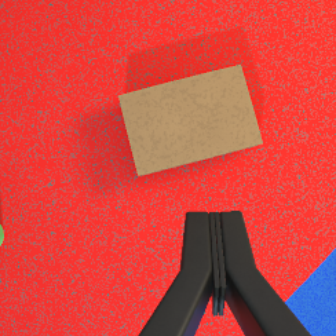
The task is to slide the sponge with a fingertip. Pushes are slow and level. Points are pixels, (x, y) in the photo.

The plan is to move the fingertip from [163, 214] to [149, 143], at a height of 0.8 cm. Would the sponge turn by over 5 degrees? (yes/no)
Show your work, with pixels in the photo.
In the photo, it goes mostly up.
The center of mass is at [190, 121].
The push's line passes left of the center of mass.
Pushing up, left of the center of mass, turns it clockwise.
Answer: yes
